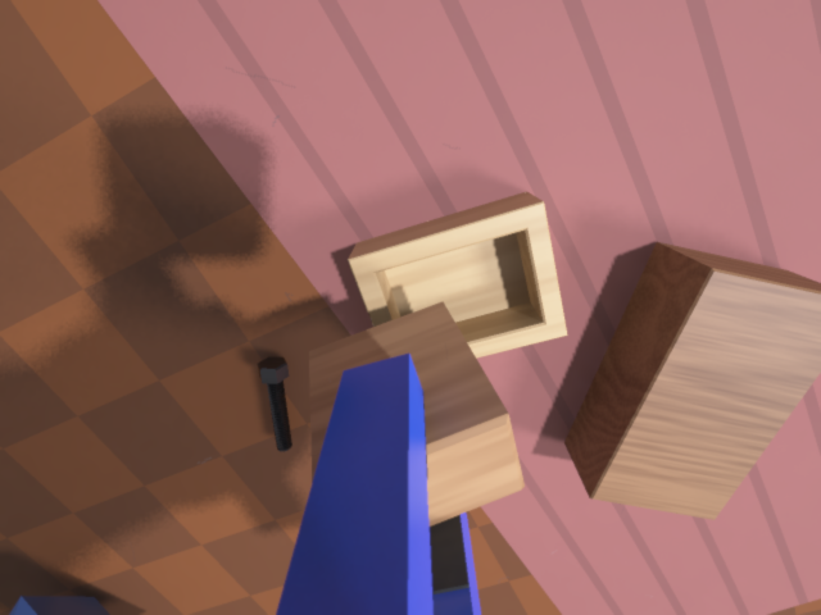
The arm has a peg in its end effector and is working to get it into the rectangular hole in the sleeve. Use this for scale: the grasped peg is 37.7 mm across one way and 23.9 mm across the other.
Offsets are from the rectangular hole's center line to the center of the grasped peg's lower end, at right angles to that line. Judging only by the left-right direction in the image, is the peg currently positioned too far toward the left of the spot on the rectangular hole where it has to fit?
Yes
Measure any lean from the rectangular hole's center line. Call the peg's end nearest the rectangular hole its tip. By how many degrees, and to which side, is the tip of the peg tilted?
13° to the left
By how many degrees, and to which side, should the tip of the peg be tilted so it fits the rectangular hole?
13° to the right
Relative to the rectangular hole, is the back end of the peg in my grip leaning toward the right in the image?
Yes
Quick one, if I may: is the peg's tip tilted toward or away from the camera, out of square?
Toward
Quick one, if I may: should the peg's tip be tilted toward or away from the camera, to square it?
Away
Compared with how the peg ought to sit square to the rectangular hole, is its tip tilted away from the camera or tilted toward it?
Toward it
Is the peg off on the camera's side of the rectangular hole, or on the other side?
the other side
